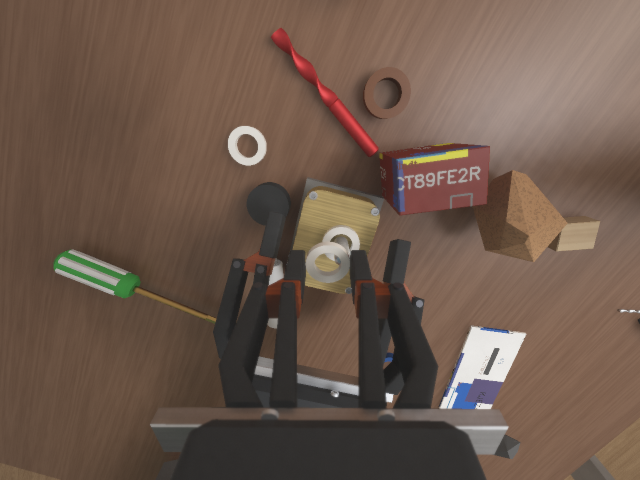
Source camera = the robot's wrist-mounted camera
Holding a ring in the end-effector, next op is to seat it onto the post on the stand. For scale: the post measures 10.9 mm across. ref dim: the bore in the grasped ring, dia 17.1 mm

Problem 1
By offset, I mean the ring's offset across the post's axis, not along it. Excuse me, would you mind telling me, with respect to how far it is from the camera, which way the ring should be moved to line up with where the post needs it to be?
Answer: Farther from the camera

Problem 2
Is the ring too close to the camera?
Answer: Yes.

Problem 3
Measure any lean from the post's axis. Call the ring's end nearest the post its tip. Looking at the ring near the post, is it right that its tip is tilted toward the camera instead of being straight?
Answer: Yes

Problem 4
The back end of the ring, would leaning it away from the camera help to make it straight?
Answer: No

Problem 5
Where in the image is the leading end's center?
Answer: (327, 260)

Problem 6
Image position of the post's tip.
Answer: (342, 259)

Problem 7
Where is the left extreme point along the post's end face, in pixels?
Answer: (337, 259)

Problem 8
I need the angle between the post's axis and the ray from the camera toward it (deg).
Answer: 25

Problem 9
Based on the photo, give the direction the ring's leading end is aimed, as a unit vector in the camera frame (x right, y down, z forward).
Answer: [0.00, -0.45, 0.89]

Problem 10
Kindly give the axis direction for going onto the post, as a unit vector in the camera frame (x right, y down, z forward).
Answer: [0.01, -0.34, 0.94]

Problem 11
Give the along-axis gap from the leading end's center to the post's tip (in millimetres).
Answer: 3

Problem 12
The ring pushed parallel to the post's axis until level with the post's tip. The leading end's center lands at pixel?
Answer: (327, 258)
